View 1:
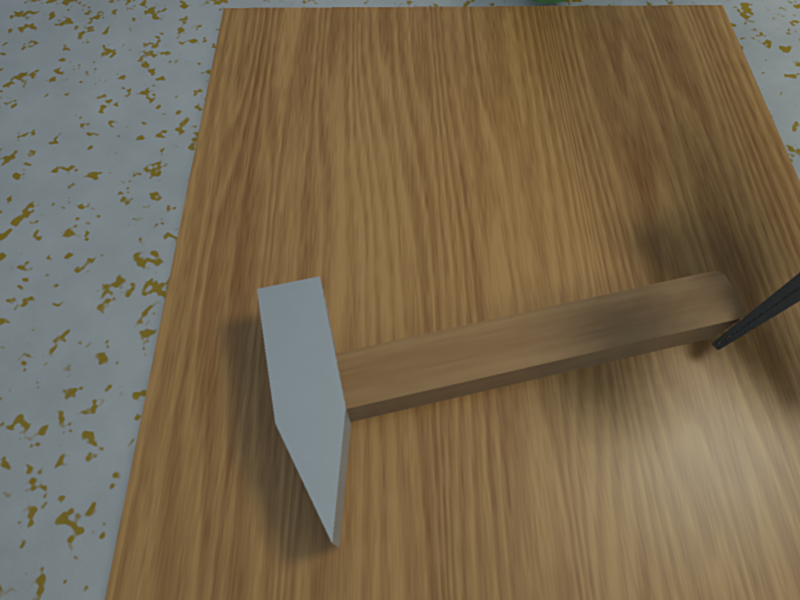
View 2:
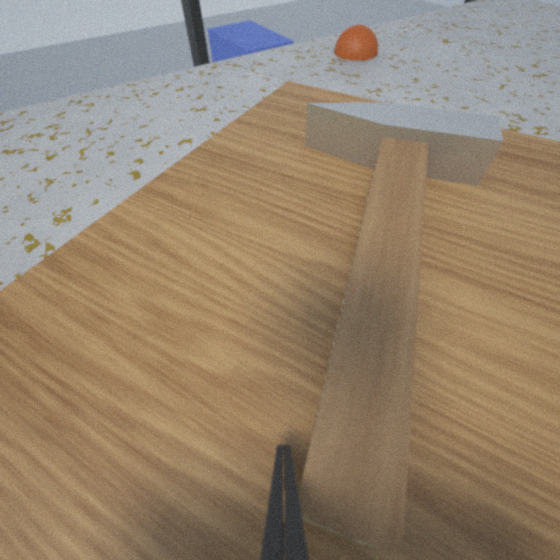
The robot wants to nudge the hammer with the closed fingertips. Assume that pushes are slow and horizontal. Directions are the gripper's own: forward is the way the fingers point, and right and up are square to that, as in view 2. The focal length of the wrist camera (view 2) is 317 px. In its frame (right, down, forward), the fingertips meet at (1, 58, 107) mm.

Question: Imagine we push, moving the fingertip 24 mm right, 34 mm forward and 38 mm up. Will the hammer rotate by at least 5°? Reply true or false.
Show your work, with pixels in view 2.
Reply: The push goes from (283, 450) to (338, 319).
In view 2, it goes mostly up.
The center of mass is at (407, 150). Projected to the push's height, it's at (405, 156).
The push's line passes through the center of mass.
Pushing up, through the center of mass, slides it with almost no turn.
Answer: false
